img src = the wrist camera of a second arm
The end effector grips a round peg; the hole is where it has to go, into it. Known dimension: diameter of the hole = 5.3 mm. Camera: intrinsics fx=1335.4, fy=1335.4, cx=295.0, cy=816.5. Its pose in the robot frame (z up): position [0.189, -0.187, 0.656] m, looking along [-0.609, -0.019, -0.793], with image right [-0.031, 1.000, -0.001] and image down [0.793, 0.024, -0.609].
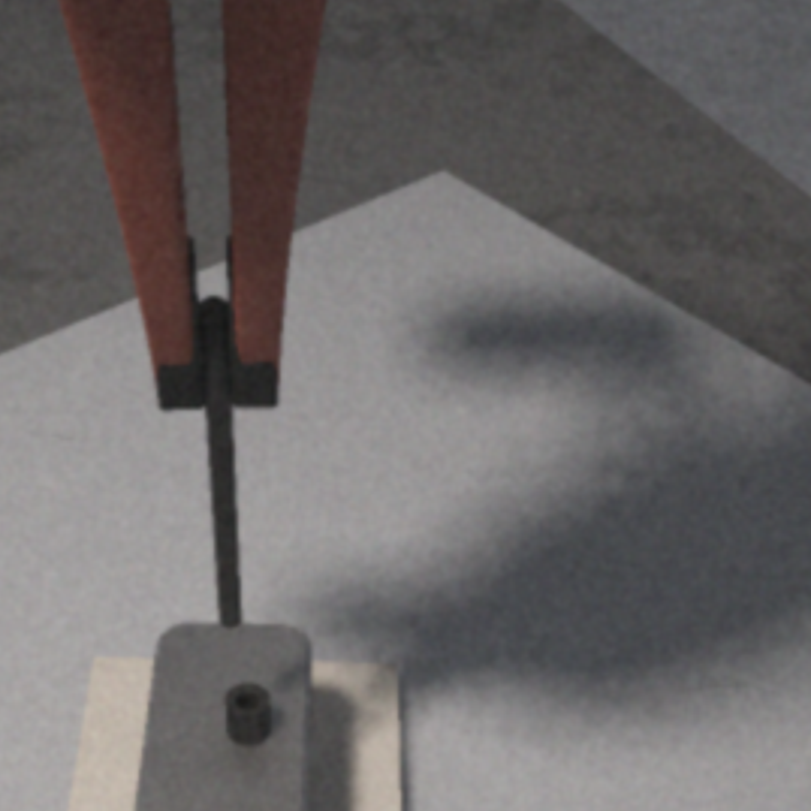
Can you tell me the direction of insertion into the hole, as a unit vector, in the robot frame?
[0.00, 0.00, -1.00]
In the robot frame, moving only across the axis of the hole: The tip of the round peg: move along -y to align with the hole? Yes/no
No
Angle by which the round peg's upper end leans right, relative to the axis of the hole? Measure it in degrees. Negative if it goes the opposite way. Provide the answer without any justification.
0
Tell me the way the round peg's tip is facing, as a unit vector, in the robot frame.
[0.00, 0.00, -1.00]
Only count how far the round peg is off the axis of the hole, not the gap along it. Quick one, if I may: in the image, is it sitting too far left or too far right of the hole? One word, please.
left
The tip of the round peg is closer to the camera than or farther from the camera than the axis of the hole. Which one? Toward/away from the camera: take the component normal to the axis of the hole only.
Farther
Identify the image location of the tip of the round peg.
(230, 621)
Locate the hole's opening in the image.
(247, 699)
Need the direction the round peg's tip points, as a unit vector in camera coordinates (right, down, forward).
[0.00, 0.61, 0.79]
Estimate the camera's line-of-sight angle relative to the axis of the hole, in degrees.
43°
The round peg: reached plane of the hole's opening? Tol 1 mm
No
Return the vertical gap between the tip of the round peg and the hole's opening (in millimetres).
21.4 mm
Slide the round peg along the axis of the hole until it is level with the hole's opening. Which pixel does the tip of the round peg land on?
(234, 694)
